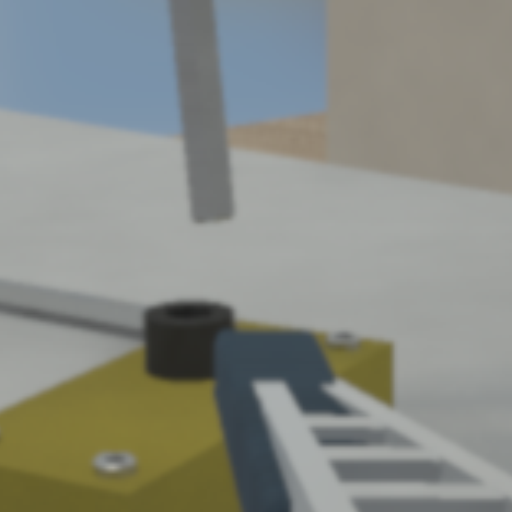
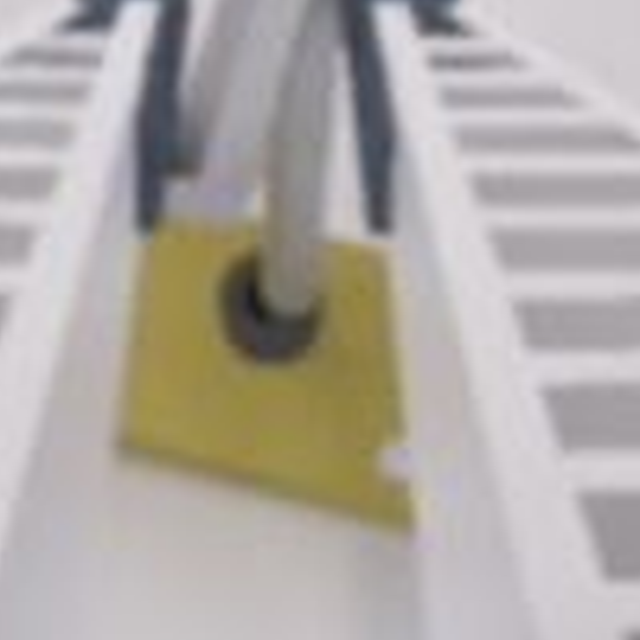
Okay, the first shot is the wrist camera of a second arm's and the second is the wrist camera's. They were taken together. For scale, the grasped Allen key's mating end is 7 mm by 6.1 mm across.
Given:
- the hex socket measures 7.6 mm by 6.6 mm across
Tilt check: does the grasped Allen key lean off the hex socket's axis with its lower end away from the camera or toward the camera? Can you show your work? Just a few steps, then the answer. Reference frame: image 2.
If it were straight, the grasped Allen key would be seen about 17° from end-on
It's seen about 23° from end-on
Its upper end leans 23 - 17 = 6° away from the camera, so its lower end points toward the camera
So: Toward

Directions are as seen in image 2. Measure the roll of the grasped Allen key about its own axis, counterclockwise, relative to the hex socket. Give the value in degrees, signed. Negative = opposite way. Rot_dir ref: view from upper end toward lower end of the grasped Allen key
0

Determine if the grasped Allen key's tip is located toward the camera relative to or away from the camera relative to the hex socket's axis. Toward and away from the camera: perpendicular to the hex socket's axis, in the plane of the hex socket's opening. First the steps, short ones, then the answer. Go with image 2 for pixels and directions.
Image 2: lower end at (291, 290), hex socket at (270, 297)
Image 1: lower end at (213, 218), hex socket at (188, 312)
Let g be the gap along the axis, d the offset away from image 2's camera, and s the offset to the right in image 2
s ≈ 2.4 mm
In image 2 it looks 0.6 mm out along the axis: 0.29 g + 0.96 d - 0.02 s = 0.6
In image 1 it looks 13.0 mm out along the axis: 0.96 g + 0.07 d + 0.26 s = 13.0
Solving: g = 13.1 mm, d = -3.3 mm
So: Toward
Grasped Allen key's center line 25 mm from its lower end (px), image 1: (195, 39)
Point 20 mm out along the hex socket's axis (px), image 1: (185, 173)
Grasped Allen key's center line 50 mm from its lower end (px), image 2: (301, 74)
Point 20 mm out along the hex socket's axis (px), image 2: (268, 244)
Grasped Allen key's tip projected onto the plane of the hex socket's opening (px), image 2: (291, 322)
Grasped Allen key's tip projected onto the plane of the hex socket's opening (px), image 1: (215, 308)
